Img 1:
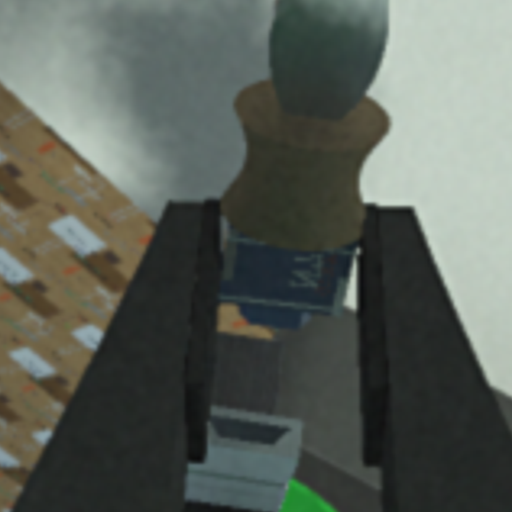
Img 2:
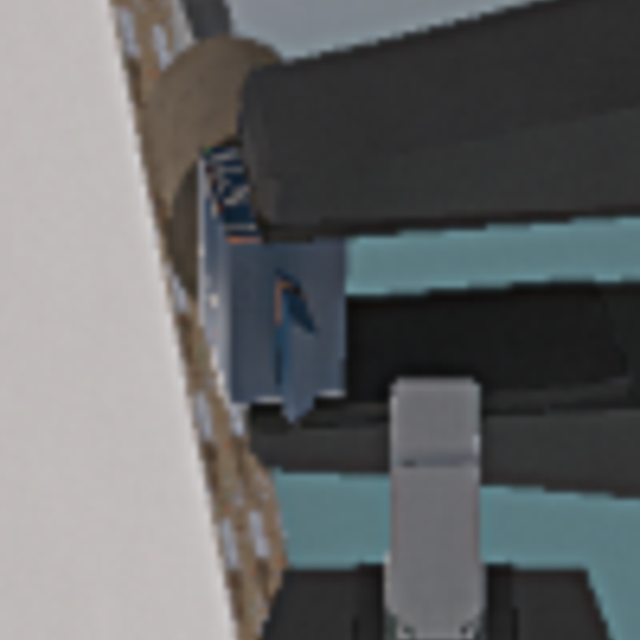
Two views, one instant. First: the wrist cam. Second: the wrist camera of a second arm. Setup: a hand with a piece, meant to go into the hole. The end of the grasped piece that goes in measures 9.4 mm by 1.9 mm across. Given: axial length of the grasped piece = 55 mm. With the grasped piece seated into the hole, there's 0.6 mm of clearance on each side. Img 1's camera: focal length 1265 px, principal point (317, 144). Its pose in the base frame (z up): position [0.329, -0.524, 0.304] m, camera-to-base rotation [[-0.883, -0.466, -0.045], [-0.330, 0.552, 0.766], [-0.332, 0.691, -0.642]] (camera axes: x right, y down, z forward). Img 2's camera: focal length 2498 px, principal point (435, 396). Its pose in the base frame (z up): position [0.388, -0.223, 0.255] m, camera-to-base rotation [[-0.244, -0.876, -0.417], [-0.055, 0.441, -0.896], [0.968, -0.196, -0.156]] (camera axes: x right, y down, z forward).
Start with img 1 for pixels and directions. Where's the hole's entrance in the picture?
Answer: (247, 431)

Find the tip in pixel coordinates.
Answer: (273, 322)

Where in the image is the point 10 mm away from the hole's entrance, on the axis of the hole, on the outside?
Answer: (257, 394)

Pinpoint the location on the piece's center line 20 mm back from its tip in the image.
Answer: (295, 203)

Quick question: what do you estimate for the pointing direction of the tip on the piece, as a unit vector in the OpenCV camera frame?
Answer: [-0.15, 0.80, 0.58]

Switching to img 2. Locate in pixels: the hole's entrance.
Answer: (434, 467)

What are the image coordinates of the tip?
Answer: (303, 372)

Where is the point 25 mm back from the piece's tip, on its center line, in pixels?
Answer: (243, 186)

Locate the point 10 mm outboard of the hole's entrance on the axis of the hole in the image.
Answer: (434, 381)

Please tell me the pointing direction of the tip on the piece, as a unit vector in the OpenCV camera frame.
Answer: [0.23, 0.60, -0.77]

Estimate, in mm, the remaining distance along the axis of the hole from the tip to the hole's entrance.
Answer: 12 mm

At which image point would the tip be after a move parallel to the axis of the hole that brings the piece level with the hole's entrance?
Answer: (296, 475)

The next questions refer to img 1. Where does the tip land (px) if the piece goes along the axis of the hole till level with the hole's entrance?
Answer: (260, 369)

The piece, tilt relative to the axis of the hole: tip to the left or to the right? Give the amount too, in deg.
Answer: 3° right

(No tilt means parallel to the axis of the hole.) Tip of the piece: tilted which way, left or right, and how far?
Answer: 3° to the right

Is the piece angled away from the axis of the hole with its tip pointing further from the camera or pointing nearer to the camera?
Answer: Nearer

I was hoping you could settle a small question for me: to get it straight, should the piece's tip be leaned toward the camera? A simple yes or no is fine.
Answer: No

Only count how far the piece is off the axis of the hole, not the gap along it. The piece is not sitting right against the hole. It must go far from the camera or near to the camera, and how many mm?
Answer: Near to the camera, by 9 mm.

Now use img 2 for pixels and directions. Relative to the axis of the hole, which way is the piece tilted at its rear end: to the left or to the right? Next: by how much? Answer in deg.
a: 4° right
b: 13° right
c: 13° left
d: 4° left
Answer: c
